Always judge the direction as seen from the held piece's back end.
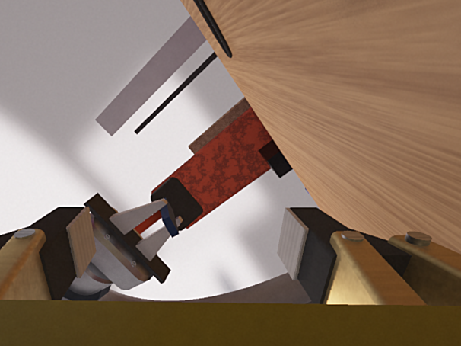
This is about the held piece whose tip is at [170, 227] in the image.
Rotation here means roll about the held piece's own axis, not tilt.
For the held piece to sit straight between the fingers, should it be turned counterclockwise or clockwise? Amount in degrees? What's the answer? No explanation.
Clockwise, 12°
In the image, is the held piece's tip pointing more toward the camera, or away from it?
Toward
